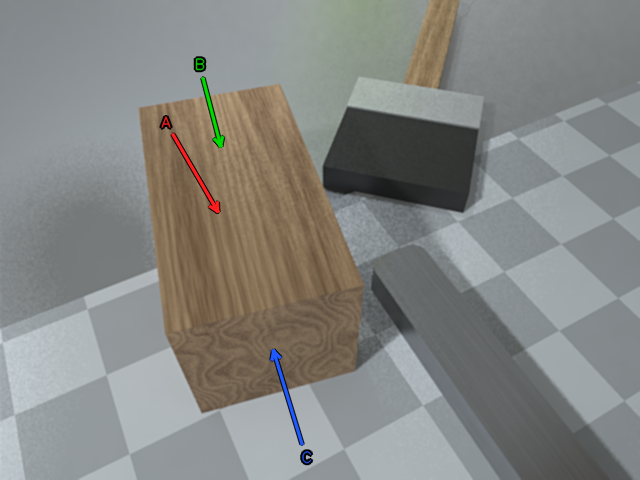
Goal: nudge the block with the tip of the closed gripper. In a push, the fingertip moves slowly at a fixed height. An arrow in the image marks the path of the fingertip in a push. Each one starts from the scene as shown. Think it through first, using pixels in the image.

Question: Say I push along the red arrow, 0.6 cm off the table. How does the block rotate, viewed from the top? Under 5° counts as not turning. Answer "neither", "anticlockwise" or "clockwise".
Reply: Center of mass: (243, 236)
Path: (173, 134) to (217, 211)
Looking along the push, its line passes 0.1 cm left of the center of mass.
That leaves almost no lever to turn it.
Answer: neither

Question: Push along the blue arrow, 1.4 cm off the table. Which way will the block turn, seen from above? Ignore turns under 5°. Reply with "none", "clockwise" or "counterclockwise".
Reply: Center of mass: (243, 236)
Path: (301, 443) to (273, 350)
Looking along the push, its line passes 0.1 cm left of the center of mass.
That leaves almost no lever to turn it.
Answer: none
